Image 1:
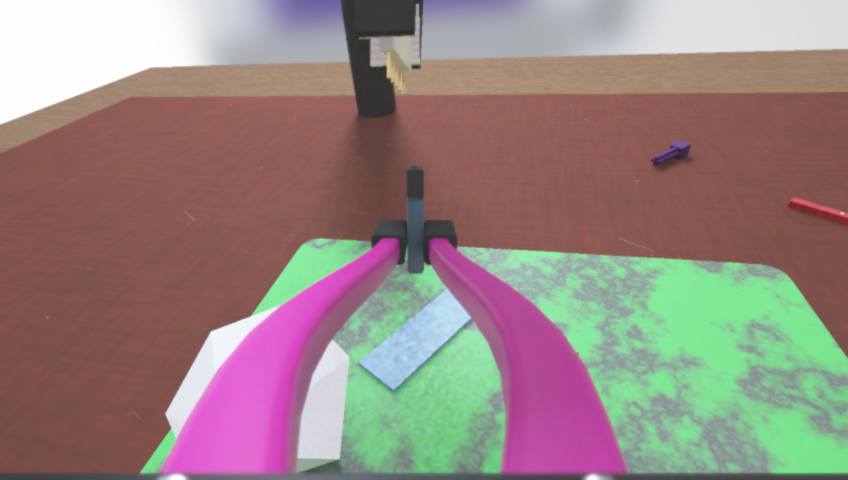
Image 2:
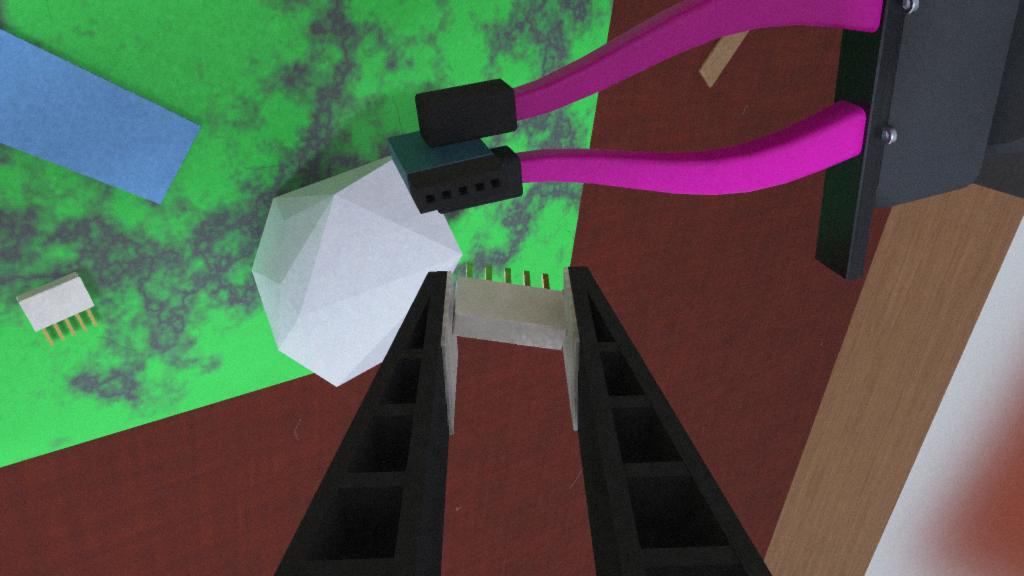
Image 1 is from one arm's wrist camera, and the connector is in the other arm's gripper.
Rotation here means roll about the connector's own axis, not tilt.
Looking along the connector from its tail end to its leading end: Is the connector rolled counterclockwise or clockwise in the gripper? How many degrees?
12 degrees clockwise
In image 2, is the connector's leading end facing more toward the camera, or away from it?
away
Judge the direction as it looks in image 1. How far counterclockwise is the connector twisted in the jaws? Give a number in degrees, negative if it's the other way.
12
